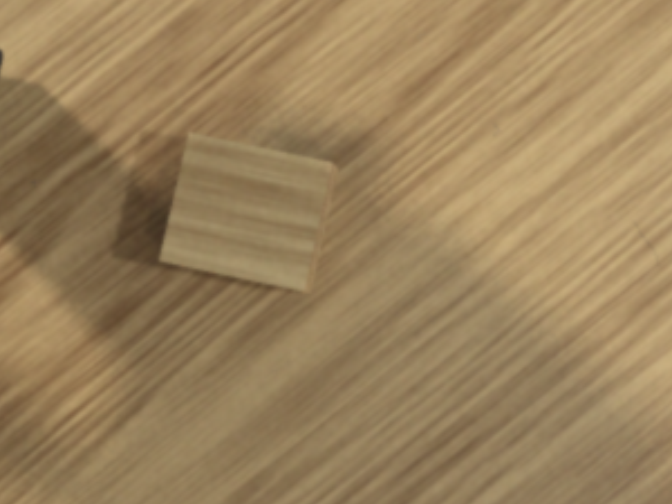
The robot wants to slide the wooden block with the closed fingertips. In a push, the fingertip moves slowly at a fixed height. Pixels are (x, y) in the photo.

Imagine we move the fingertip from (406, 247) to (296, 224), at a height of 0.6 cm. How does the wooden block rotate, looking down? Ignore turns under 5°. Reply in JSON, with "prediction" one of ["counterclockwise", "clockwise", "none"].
{"prediction": "none"}

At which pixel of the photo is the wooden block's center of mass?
(250, 214)

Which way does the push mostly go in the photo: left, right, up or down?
left
